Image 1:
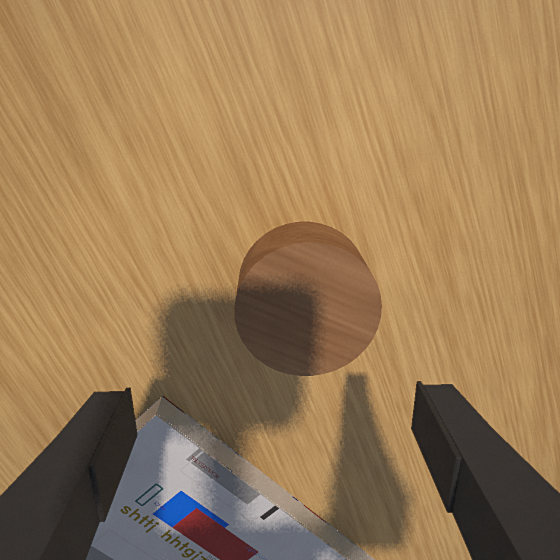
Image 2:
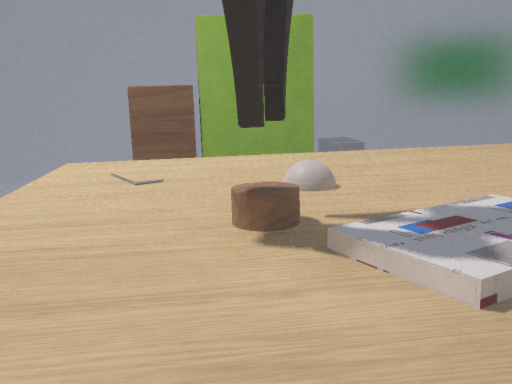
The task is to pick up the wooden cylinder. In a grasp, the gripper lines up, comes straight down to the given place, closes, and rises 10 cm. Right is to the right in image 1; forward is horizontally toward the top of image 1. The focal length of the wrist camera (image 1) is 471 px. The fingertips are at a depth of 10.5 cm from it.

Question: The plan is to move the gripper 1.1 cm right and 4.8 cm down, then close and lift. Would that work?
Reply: Yes.

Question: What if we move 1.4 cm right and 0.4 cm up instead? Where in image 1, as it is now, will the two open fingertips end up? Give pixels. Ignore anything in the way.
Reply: (195, 425) and (483, 418)

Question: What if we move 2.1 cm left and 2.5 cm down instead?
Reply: (80, 353) and (309, 349)

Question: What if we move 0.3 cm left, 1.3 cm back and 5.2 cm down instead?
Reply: (171, 344) and (356, 340)

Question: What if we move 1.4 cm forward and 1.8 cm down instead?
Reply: (147, 318) and (398, 314)

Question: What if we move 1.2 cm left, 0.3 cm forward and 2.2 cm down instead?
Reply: (109, 351) and (346, 346)
